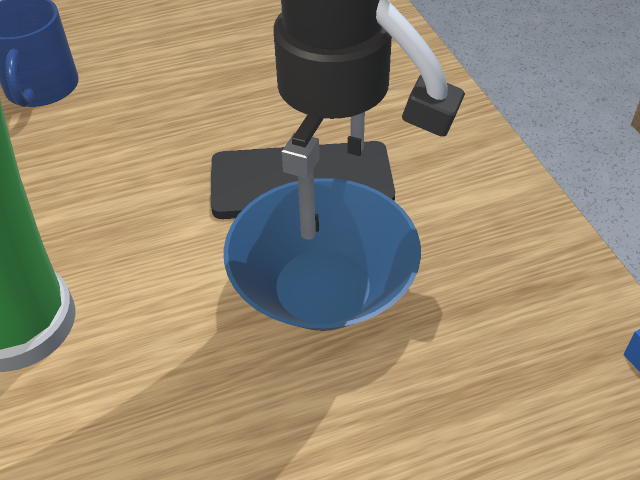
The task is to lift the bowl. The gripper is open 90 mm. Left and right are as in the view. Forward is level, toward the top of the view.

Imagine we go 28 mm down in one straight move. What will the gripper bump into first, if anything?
Nothing
